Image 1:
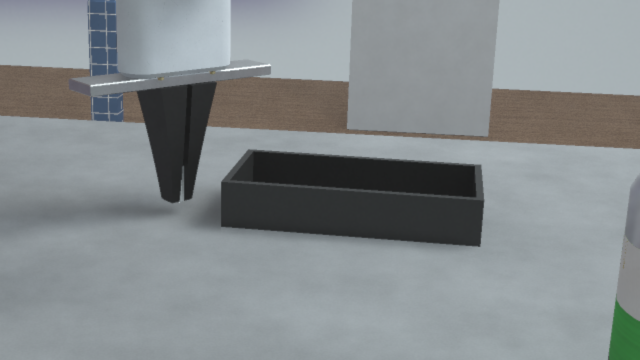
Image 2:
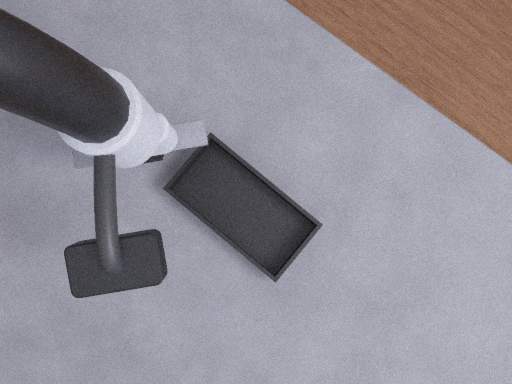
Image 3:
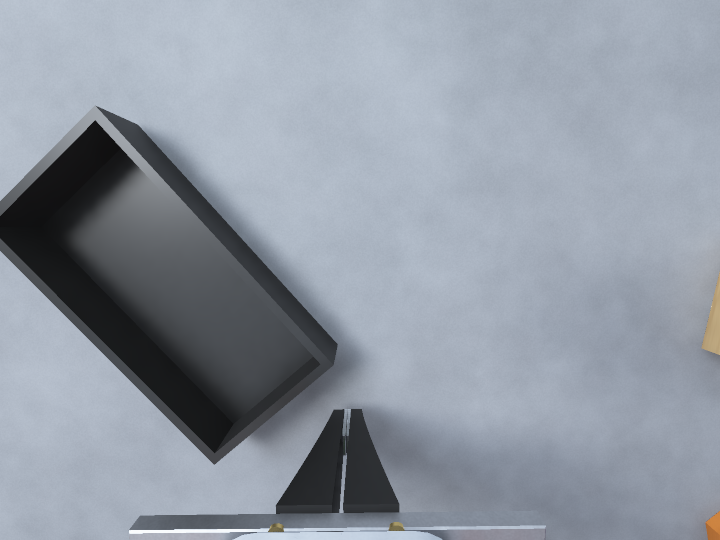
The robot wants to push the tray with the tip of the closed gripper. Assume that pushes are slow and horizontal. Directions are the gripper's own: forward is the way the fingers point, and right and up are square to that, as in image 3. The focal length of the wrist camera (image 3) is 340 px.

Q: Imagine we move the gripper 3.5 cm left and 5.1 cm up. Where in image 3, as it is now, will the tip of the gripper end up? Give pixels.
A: [272, 319]

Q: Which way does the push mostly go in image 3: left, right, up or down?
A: up

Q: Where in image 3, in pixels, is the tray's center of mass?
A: [180, 289]

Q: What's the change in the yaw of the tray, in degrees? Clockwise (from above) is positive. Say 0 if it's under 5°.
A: -10

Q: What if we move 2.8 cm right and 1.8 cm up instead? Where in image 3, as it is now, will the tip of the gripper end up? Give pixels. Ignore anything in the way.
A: [403, 382]

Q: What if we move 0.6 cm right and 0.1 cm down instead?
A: [359, 419]

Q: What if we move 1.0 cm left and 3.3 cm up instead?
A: [325, 354]
